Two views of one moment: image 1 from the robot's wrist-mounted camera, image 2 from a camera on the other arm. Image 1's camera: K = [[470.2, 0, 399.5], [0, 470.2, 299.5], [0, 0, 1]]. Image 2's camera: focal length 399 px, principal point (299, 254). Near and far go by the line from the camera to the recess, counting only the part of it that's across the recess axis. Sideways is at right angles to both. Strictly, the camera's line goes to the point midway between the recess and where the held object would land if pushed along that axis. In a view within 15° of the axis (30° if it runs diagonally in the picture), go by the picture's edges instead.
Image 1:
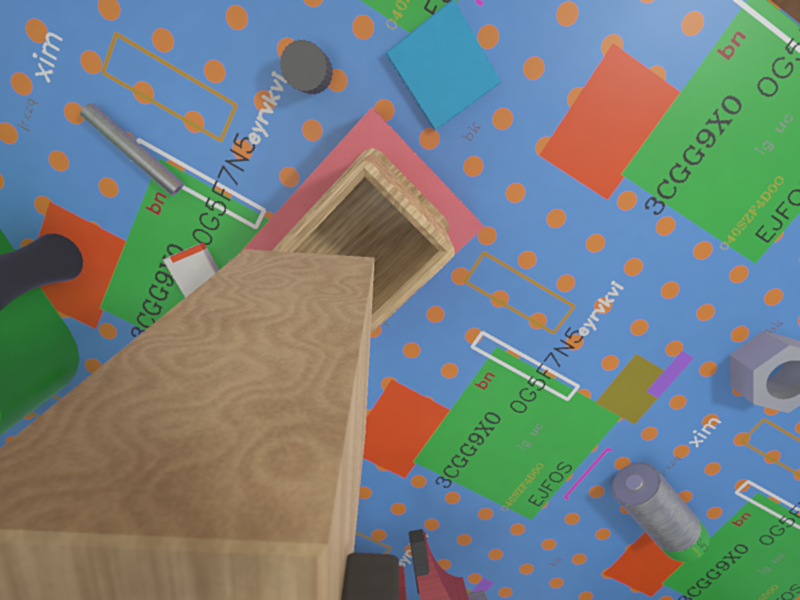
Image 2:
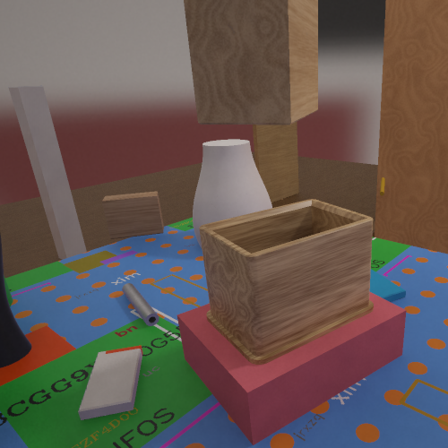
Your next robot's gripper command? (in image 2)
Twist the held workpiece 41° clockwise, as seen from its back end. Move the held workpiece 5.8 mm right and 6.0 mm away from the camera. Then slide it straight in.
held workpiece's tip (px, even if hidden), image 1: (310, 347)
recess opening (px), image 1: (346, 272)
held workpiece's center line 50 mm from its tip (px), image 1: (250, 501)
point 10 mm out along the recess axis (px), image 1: (342, 281)
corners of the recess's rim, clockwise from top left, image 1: (364, 177), (439, 252), (330, 356), (255, 292)
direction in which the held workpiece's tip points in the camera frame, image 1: [-0.01, -0.35, 0.94]
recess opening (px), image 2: (286, 222)
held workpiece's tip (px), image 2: (266, 116)
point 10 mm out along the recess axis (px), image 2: (285, 198)
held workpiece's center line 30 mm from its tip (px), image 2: (261, 17)
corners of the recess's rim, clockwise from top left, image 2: (210, 226), (311, 201), (361, 218), (253, 250)
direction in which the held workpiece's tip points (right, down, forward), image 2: [0.02, 0.91, 0.41]
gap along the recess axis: 41.1 mm
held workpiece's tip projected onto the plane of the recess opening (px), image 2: (272, 227)
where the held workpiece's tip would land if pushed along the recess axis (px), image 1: (333, 293)

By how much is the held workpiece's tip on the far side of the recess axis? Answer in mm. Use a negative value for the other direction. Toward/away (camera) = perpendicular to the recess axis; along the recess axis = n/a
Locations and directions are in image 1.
+8.3

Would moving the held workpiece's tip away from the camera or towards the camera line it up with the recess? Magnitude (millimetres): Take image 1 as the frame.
towards, 8.3 mm

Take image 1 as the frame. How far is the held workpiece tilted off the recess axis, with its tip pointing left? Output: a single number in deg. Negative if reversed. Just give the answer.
+1

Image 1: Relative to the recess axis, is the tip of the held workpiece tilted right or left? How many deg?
left, 1°
